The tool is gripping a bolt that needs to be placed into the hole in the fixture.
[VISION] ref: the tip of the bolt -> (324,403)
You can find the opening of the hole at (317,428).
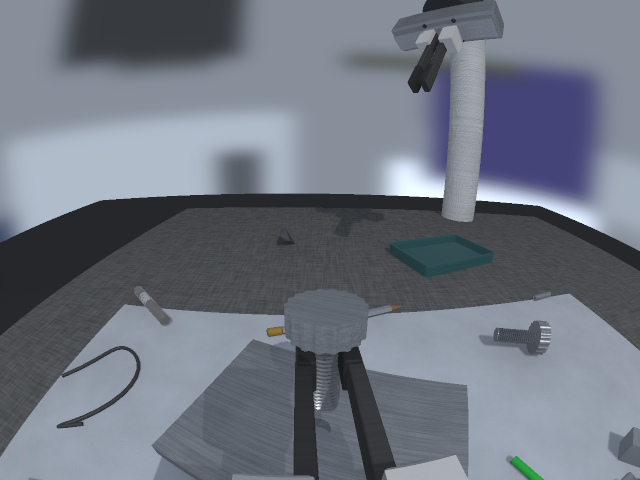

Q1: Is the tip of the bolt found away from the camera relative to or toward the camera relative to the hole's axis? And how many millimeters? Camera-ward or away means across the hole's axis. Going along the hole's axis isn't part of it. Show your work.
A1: Tip at (324,403), hole at (317,428)
Gap along the axis ≈ 22.8 mm
Pushed straight in, it lands at (323,431)
Its miss has a component of 2.2 px toward the camera
Scale that way ≈ 1.67 px/mm
Offset = 2.2 / 1.67 = 1.3 mm
Answer: Toward, 1.3 mm

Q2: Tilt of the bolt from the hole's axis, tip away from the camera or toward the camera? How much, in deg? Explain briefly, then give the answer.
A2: Tip at (324,403)
30 mm back along its center line: (325,347)
If it were straight, that would be at (326,352)
The difference has a component of 5.9 px away from the camera
At about 1.8 px/mm, that's 5.9 / 1.8 = 3.3 mm
Its tail end leans asin(3.3 / 30) = 6° that way, so its tip points toward the camera
Answer: Toward, 6°
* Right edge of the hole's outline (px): (330,429)
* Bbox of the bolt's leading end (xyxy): [311, 394, 338, 413]
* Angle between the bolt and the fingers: 90°
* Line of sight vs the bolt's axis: 44°
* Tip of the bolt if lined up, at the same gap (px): (317,401)
